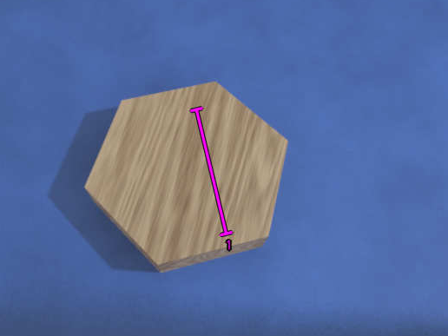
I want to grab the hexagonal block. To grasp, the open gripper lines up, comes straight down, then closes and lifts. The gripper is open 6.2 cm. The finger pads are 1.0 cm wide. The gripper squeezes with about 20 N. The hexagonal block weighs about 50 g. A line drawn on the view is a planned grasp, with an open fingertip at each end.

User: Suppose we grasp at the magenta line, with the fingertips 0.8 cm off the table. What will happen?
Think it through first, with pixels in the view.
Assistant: Open fingertips: (196, 109) and (226, 233)
Way in: a finger hits the hexagonal block at (206, 97).
Answer: A finger hits the hexagonal block on the way in.
